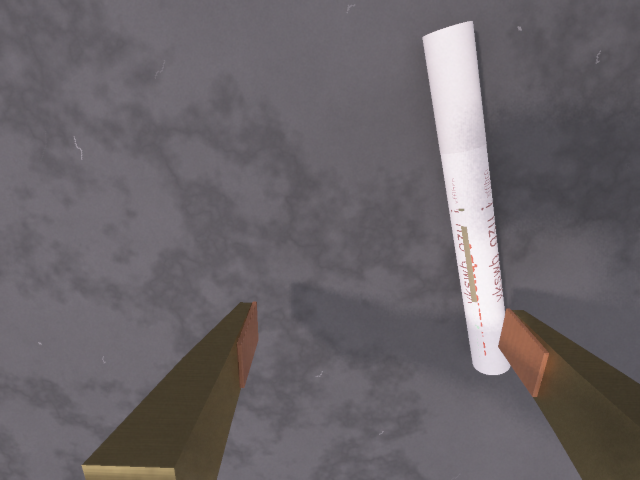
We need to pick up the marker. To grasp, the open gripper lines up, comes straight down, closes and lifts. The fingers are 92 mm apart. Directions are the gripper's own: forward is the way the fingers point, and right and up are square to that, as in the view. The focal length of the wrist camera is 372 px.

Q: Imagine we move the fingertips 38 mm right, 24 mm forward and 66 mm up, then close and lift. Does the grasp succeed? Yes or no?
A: Yes

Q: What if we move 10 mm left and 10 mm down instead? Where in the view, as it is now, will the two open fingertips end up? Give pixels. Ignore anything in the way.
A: (232, 342) and (469, 349)

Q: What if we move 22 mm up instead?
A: (255, 269) and (512, 276)
